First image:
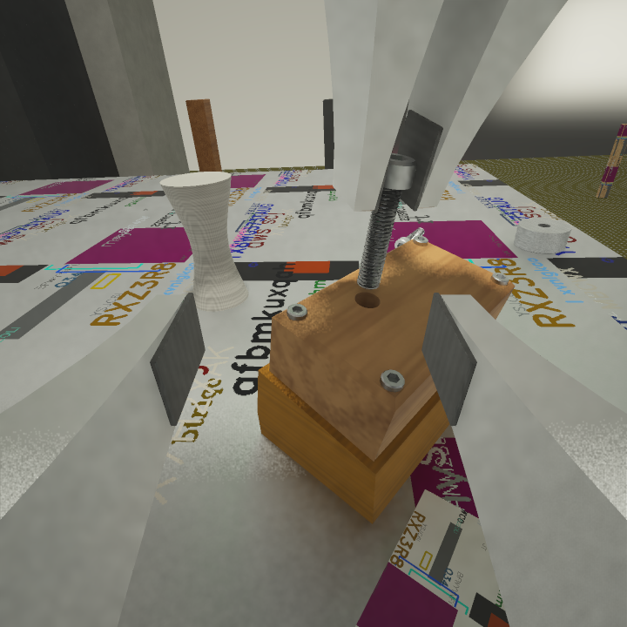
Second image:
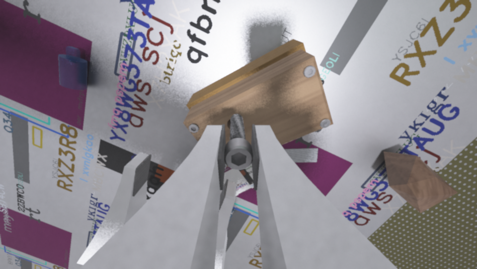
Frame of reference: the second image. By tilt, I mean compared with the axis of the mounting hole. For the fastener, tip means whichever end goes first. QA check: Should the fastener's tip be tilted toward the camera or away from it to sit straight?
The tip should be tilted 5° toward the camera.
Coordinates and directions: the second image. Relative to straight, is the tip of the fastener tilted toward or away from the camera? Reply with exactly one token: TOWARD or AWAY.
AWAY
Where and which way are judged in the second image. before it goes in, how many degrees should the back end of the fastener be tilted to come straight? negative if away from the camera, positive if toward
-5°
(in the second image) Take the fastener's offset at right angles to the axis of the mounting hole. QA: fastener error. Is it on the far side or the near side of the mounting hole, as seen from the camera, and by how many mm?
Near side, 5.1 mm
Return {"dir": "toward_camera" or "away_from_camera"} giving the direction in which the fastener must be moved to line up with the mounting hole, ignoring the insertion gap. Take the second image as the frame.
{"dir": "away_from_camera"}
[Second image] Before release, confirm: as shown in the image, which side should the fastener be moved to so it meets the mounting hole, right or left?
Left
